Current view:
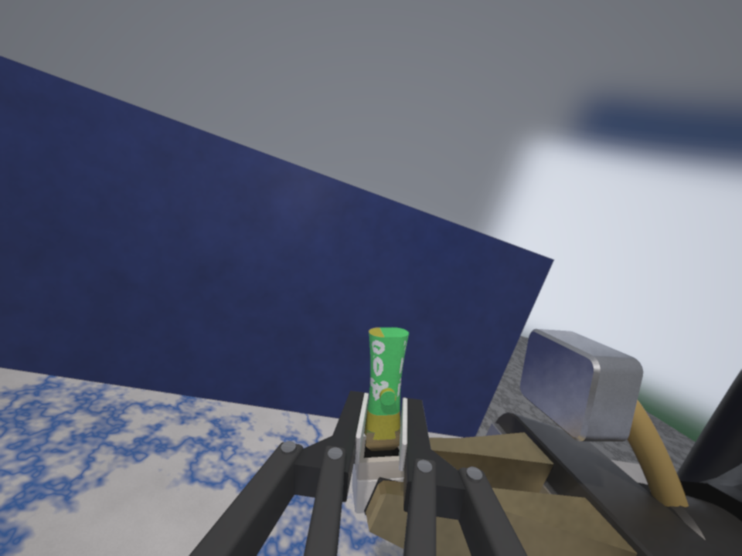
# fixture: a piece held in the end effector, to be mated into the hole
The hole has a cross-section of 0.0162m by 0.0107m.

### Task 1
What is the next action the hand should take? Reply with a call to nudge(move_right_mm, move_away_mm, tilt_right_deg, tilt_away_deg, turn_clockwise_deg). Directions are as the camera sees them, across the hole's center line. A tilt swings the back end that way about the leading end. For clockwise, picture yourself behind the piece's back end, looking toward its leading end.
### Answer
nudge(0.0, -0.4, 0, 0, 0)
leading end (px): (381, 445)
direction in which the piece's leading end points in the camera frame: [-0.05, 0.98, 0.19]
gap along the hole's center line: 1 mm
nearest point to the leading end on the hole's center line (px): (381, 446)
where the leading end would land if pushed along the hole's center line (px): (381, 447)
